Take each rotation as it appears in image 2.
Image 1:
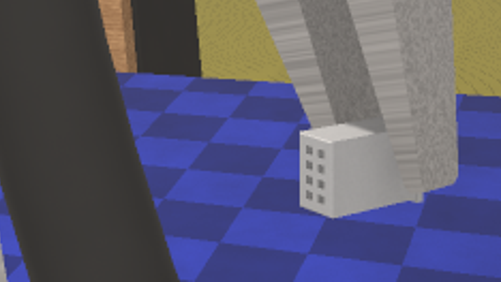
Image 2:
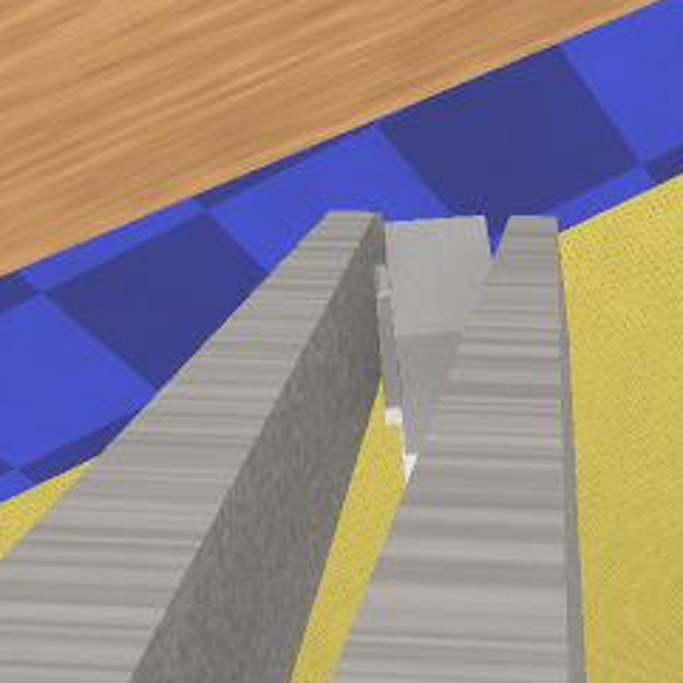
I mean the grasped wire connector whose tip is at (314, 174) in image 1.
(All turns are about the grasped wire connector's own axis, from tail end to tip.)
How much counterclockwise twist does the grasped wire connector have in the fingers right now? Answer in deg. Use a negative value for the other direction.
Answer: 17
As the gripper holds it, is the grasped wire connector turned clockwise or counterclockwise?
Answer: Counterclockwise
